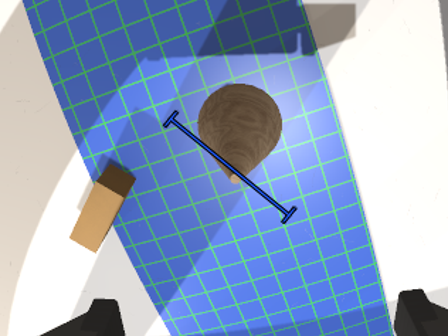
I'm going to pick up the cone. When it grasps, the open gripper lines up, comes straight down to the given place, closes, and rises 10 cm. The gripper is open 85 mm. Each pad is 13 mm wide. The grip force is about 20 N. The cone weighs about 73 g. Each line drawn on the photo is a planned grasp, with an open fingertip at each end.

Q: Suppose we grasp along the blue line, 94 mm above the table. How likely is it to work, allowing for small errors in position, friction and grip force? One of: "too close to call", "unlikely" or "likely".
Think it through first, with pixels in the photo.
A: Open fingertips: [170, 119] and [288, 215]
Way in: clear.
The fingers overlap it by 12 mm from their tips.
Width at the pads: 11 mm
Once gripped, the pads press on it about 15° from head-on.
Weight: about 73 g
Center of mass: [238, 136], 0 mm horizontally from the middle of where it's gripped
The pads can hold that.
Answer: likely
